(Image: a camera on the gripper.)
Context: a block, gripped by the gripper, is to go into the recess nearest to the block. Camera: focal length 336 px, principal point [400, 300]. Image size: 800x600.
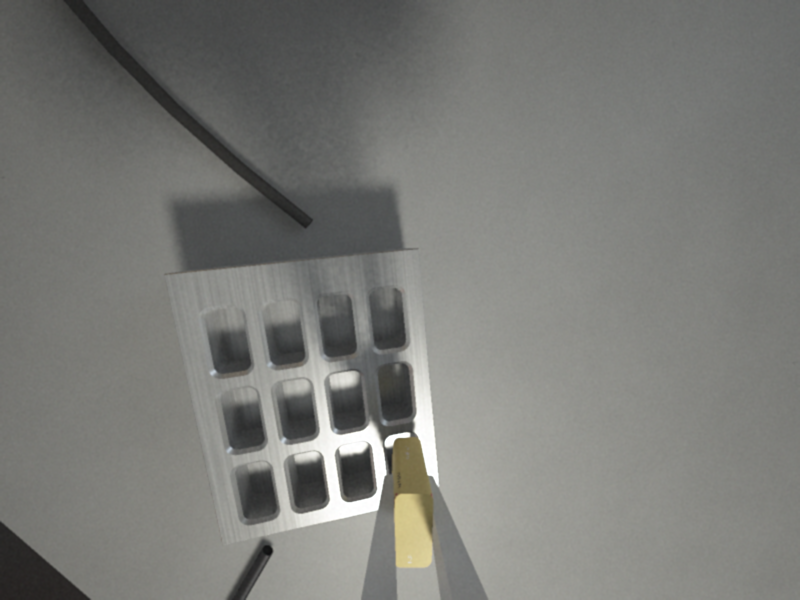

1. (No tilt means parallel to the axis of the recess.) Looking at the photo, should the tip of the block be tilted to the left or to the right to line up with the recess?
To the left.
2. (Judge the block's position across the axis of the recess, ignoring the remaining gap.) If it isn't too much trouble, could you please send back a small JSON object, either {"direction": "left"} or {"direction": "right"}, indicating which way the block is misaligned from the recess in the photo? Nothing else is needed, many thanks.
{"direction": "right"}
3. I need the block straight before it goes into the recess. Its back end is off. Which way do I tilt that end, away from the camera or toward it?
Away from the camera.
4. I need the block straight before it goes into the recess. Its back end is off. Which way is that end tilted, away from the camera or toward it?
Toward the camera.
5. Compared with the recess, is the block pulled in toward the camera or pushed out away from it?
Pulled in
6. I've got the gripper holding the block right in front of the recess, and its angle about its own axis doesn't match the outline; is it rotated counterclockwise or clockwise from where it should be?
It's rotated 7.9° clockwise from where it should be.
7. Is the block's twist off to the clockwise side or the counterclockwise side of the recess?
clockwise
